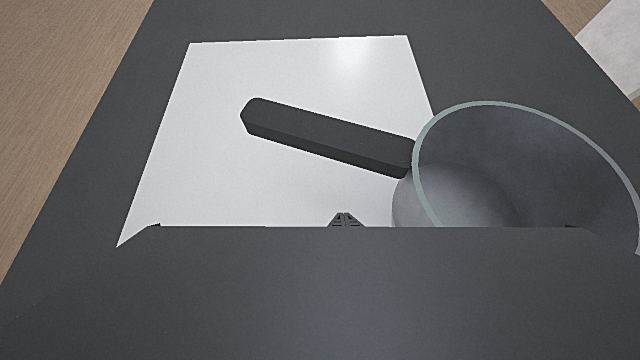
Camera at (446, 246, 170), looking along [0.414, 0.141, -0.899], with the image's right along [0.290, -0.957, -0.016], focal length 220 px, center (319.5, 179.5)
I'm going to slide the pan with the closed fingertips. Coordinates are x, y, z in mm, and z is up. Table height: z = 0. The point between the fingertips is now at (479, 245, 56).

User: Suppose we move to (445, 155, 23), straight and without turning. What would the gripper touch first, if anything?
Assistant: Nothing
